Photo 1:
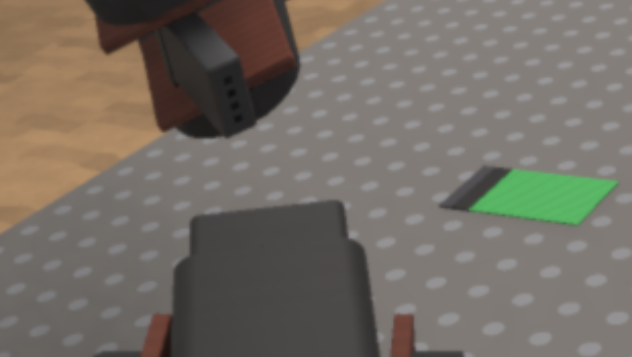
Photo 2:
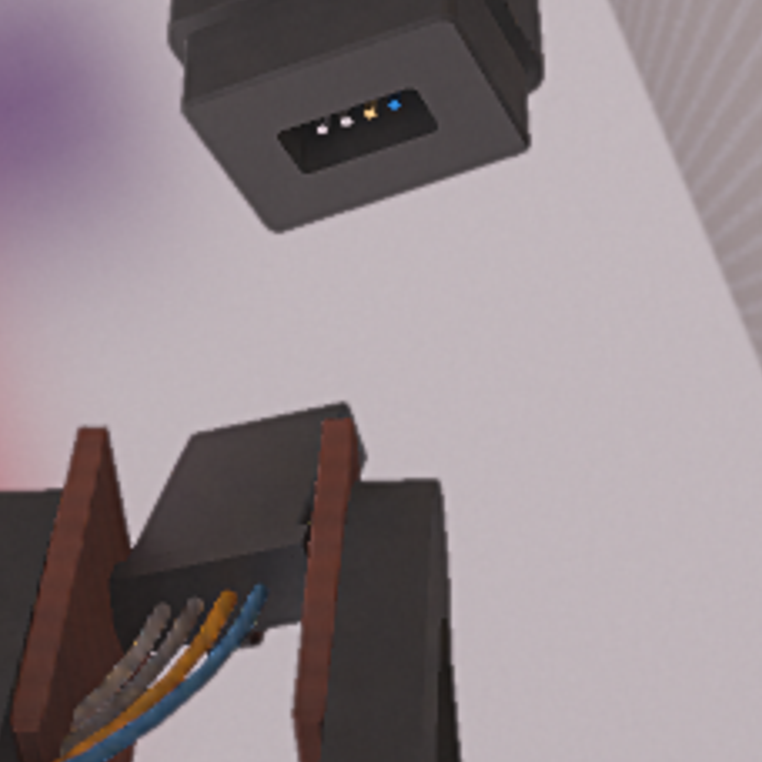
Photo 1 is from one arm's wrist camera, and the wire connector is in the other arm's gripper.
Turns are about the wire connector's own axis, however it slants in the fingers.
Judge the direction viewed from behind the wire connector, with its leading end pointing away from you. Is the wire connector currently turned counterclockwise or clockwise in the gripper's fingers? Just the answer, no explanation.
Counterclockwise

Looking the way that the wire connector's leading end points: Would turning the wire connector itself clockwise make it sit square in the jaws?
Yes

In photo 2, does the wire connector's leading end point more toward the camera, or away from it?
Away
